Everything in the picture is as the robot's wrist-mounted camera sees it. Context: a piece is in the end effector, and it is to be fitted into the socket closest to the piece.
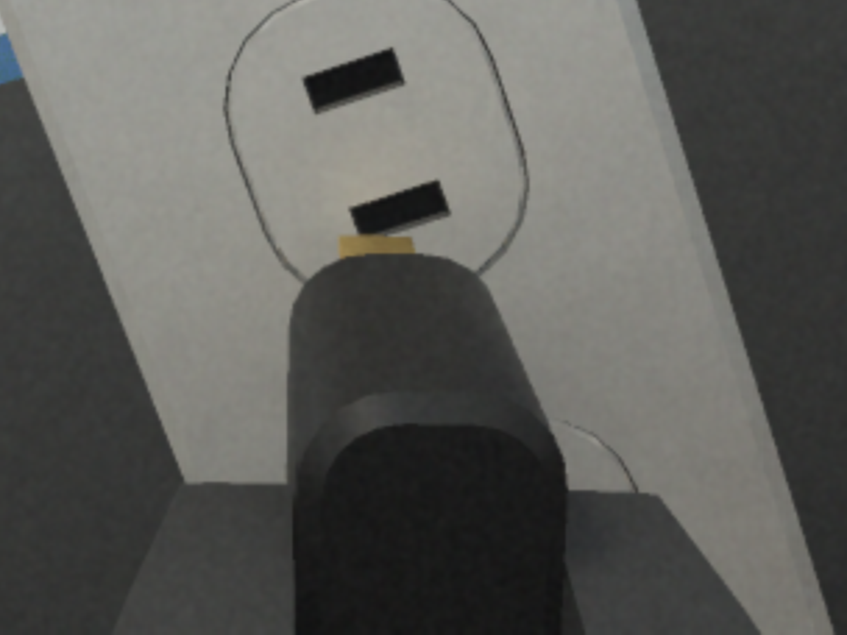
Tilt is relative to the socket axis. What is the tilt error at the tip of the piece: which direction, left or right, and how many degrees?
Left, 2°
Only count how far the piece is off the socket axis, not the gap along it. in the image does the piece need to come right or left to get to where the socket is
right
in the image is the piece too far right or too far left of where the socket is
too far left
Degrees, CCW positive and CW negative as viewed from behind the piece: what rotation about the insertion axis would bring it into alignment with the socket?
20°
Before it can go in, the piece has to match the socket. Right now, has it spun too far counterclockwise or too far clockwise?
clockwise
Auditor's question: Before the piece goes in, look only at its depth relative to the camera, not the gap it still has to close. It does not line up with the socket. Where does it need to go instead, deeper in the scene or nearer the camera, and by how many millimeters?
Nearer the camera, 14.4 mm
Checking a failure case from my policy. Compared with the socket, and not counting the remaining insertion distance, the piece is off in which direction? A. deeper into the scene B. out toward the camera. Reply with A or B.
A
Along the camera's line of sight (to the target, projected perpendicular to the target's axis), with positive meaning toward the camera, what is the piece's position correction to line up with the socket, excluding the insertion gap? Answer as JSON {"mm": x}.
{"mm": 14.4}
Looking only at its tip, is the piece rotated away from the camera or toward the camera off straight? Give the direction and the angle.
Away from the camera, 2°
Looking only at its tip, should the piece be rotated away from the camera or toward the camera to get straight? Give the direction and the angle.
Toward the camera, 2°
